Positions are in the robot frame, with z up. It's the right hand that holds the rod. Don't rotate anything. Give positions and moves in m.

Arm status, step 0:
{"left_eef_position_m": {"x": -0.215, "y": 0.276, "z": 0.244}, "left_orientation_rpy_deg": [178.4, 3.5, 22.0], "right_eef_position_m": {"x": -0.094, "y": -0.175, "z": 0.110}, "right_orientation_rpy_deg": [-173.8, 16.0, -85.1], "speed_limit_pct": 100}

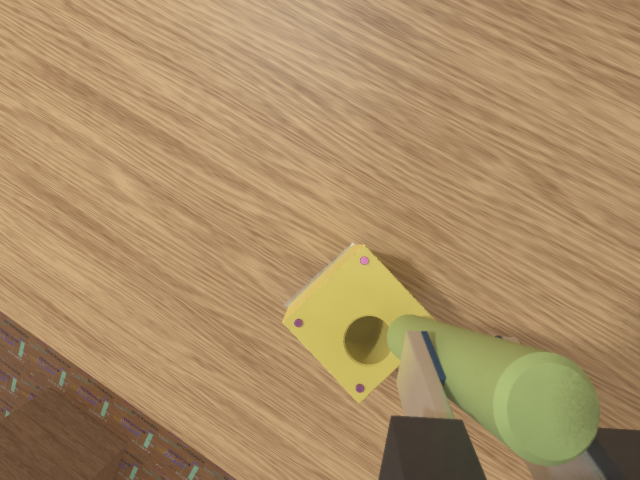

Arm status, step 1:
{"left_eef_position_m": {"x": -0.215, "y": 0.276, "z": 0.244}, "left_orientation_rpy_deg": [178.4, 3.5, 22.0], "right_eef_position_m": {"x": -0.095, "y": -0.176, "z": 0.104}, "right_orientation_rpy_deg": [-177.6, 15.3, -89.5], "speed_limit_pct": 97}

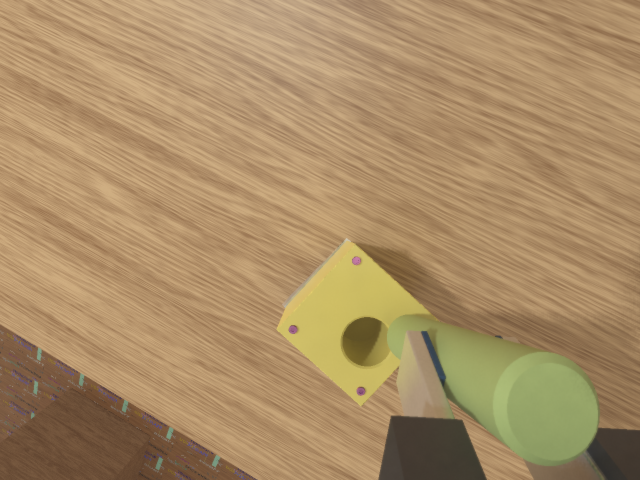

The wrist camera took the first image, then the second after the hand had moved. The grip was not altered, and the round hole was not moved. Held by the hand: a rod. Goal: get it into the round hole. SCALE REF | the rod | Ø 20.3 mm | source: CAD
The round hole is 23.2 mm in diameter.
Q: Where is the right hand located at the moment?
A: {"x": -0.095, "y": -0.176, "z": 0.104}
